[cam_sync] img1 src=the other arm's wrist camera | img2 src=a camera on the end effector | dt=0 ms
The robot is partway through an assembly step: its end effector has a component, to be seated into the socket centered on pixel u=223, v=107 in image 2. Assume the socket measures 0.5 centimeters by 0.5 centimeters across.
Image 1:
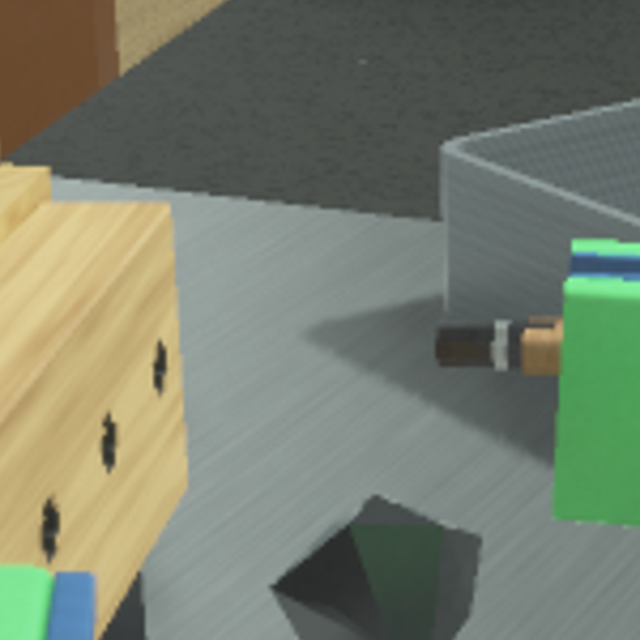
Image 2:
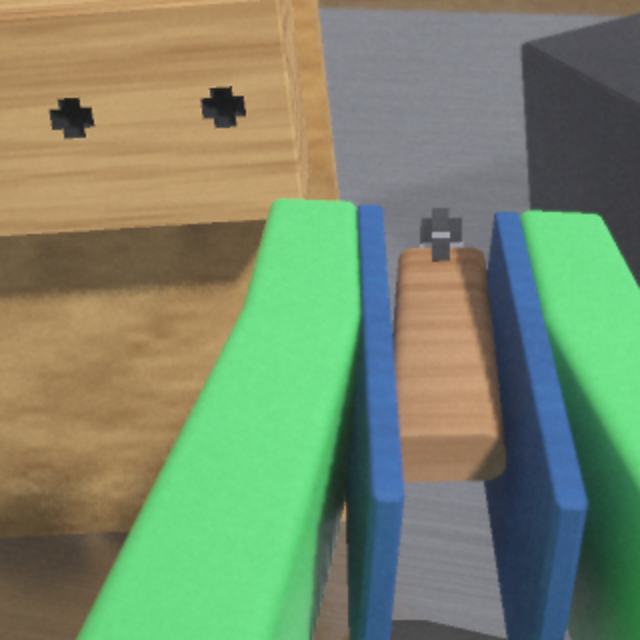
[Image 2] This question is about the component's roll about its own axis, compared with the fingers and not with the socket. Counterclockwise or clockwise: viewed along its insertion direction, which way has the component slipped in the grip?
It has slipped counterclockwise in the grip.
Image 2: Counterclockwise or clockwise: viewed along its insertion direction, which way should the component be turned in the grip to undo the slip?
It should be turned clockwise in the grip.
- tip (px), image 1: (438, 343)
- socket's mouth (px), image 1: (160, 367)
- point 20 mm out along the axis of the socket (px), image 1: (369, 373)
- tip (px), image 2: (441, 225)
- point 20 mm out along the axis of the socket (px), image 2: (200, 177)
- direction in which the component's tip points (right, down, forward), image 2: [0.05, -0.39, 0.92]
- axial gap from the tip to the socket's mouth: 22.6 mm
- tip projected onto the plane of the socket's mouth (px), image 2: (440, 140)
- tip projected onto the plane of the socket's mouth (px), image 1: (222, 337)
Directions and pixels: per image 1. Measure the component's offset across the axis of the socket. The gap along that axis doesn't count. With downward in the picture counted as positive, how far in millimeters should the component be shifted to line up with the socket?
+3.2 mm
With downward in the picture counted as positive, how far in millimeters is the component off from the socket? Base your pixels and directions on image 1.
-3.2 mm
